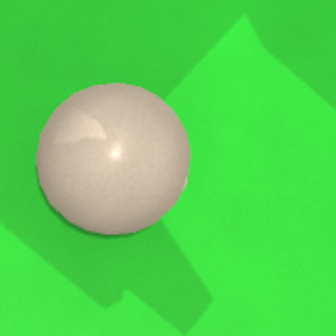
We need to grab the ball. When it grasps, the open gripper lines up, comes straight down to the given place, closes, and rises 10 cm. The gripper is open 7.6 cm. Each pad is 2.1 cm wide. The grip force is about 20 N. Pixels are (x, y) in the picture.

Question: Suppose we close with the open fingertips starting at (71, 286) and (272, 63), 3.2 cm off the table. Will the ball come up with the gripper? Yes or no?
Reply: No
